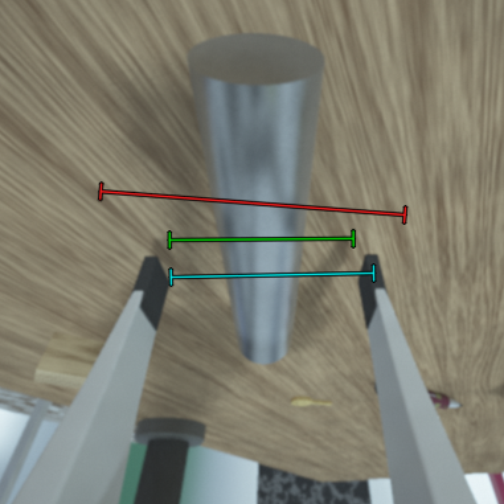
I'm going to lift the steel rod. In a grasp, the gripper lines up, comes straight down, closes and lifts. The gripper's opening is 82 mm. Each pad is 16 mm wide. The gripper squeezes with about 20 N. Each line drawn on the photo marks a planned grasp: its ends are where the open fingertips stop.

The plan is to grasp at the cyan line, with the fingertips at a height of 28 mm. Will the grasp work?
No
